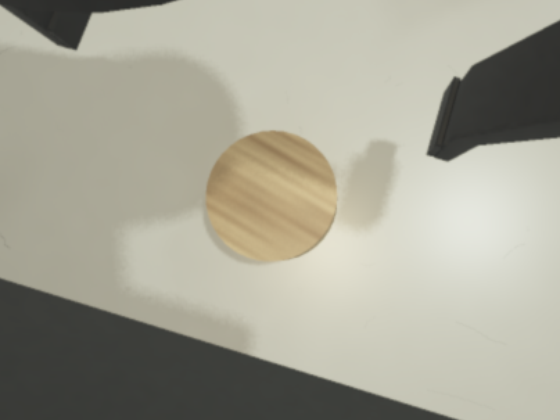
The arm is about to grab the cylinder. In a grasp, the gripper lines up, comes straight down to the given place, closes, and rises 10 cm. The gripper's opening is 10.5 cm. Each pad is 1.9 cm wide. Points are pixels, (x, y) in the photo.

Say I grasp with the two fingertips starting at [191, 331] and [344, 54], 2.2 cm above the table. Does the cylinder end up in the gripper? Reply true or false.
true
